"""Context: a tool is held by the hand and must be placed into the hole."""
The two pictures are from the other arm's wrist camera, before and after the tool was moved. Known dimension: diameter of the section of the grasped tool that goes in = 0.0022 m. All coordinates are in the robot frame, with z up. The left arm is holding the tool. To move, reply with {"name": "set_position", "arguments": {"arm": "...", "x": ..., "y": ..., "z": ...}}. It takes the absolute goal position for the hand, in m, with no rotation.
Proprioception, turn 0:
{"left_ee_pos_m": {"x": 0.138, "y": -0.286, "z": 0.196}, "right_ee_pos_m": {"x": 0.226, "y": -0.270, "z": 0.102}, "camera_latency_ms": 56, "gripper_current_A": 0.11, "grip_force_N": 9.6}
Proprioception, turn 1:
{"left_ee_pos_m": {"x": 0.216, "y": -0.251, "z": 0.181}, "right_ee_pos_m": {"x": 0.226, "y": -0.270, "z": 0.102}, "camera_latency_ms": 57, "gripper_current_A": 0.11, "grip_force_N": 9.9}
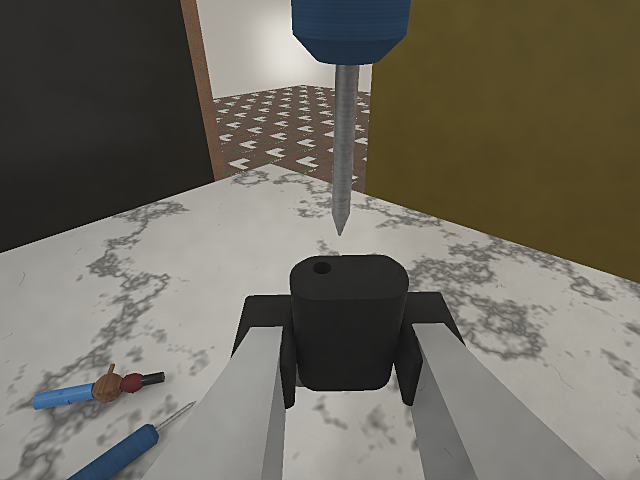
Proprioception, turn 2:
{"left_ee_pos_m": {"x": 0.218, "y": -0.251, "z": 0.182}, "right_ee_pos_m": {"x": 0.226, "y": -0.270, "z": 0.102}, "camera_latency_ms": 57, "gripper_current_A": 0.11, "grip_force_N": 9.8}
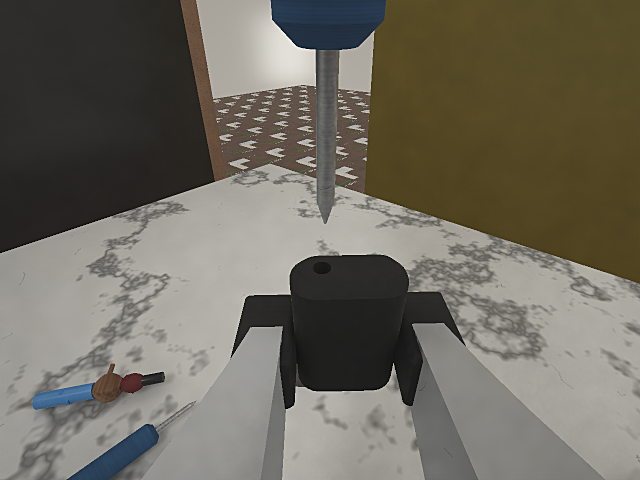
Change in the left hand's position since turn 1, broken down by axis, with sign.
{"x": 0.002, "y": 0.000, "z": 0.001}

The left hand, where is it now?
{"x": 0.218, "y": -0.251, "z": 0.182}

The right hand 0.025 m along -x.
{"name": "set_position", "arguments": {"arm": "right", "x": 0.201, "y": -0.270, "z": 0.102}}
